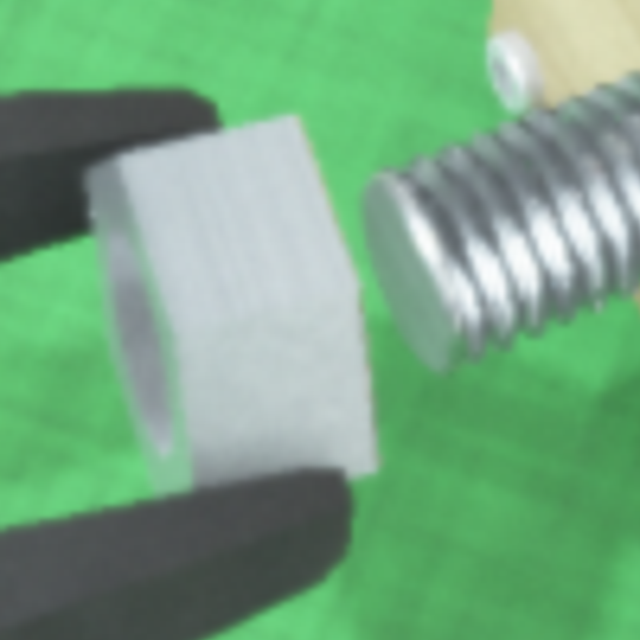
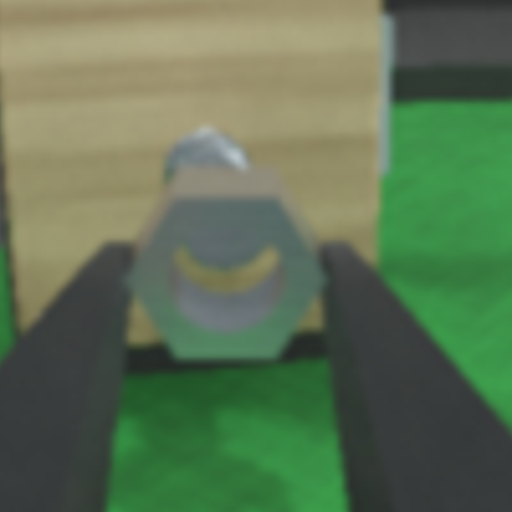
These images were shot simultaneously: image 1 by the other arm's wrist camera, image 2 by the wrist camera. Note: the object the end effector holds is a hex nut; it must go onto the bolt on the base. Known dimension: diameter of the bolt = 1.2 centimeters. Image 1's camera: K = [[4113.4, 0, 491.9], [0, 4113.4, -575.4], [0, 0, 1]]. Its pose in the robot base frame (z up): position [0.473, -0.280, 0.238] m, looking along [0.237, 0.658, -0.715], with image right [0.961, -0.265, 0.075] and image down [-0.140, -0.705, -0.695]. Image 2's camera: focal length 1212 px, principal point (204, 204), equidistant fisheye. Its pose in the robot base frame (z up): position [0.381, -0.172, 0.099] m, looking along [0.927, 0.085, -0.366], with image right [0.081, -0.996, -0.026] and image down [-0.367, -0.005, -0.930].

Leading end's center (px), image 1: (319, 294)
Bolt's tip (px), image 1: (404, 276)
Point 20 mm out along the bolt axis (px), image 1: (68, 412)
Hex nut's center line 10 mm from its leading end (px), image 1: (143, 338)
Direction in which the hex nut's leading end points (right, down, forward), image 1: [0.94, -0.18, 0.29]
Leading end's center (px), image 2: (226, 244)
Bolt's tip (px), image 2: (228, 228)
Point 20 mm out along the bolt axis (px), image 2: (256, 299)
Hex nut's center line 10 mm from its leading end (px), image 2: (226, 279)
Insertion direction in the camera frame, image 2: [-0.13, -0.36, 0.92]
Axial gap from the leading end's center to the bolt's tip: 5 mm
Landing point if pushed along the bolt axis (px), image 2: (220, 228)
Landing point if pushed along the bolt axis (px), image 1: (396, 263)
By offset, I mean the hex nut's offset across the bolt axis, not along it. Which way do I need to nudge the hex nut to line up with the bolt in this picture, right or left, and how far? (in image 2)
Right, 1 mm
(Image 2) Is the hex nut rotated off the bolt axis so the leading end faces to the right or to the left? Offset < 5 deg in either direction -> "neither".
Right
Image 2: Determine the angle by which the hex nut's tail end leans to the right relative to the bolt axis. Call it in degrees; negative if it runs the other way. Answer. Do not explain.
-7.8
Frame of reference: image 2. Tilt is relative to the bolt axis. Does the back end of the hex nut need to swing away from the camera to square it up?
Yes
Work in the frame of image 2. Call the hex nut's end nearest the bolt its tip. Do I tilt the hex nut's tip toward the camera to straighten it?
Yes.
